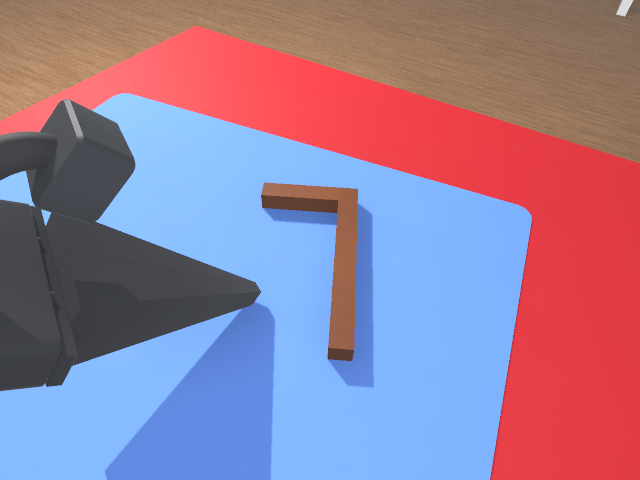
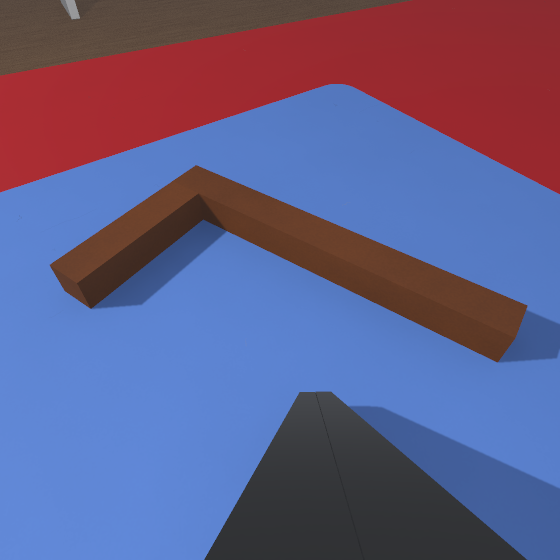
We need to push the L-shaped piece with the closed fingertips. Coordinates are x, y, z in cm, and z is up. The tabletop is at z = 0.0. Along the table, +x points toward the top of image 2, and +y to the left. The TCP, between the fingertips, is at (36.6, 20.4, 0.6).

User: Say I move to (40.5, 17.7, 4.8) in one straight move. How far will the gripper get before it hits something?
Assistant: All the way
